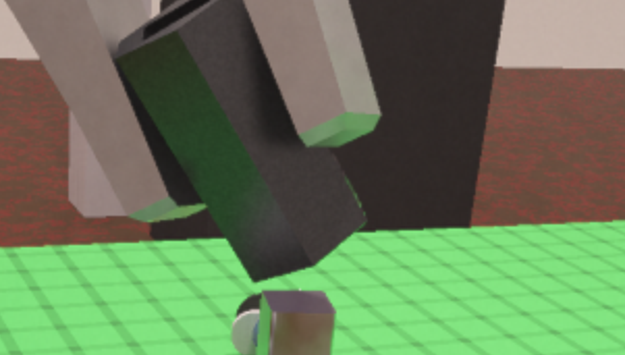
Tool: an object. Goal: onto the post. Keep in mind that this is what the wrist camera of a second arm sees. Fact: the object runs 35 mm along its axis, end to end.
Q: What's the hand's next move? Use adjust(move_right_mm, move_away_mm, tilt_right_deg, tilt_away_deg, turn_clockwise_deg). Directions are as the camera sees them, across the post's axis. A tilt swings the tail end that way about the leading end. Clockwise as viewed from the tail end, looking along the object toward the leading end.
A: adjust(-0.3, 1.6, 33, 8, -6)
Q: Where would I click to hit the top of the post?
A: (298, 301)
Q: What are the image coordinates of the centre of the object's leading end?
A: (307, 240)
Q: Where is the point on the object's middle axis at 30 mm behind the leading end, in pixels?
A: (197, 51)
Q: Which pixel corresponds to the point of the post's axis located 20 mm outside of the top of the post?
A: (312, 164)
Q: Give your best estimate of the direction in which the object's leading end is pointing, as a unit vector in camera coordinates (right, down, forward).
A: [0.49, 0.76, 0.43]
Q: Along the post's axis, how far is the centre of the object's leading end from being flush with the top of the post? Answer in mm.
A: 10 mm
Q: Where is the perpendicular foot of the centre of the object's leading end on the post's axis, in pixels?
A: (305, 237)
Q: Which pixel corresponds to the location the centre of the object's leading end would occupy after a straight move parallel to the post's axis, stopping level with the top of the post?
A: (300, 305)
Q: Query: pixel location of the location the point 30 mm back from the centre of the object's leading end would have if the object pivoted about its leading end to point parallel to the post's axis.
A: (329, 18)
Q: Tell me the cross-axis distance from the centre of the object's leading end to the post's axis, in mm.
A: 2 mm
